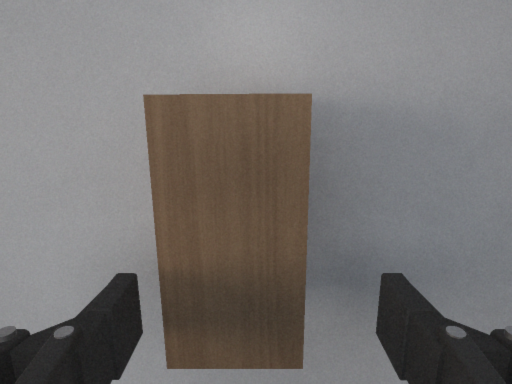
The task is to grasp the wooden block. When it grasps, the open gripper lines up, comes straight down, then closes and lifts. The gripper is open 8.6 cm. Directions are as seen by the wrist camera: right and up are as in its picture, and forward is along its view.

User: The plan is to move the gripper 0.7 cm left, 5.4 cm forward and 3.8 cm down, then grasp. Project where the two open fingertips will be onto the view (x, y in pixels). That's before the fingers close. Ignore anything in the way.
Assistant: (161, 343) and (326, 343)

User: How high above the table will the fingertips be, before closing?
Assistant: 2.1 cm

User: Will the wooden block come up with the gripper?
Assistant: No.

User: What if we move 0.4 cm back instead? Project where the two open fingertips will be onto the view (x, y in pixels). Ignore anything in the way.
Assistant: (136, 308) and (382, 308)
